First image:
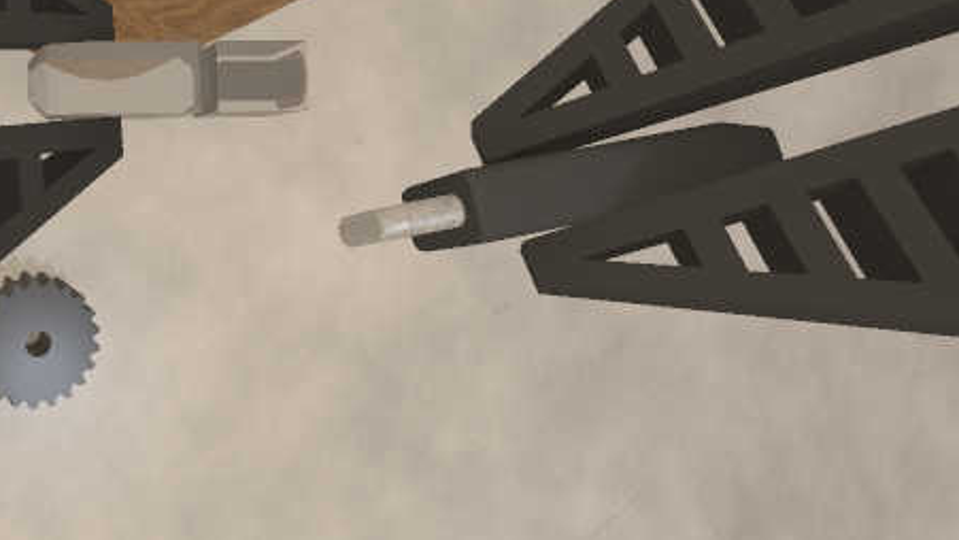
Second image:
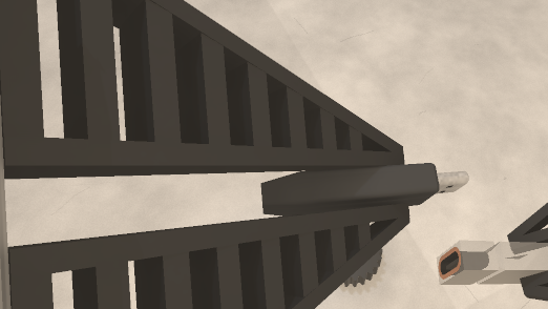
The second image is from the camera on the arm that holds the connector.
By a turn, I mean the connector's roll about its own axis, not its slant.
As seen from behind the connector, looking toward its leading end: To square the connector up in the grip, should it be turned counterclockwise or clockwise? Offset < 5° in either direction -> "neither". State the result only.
Clockwise
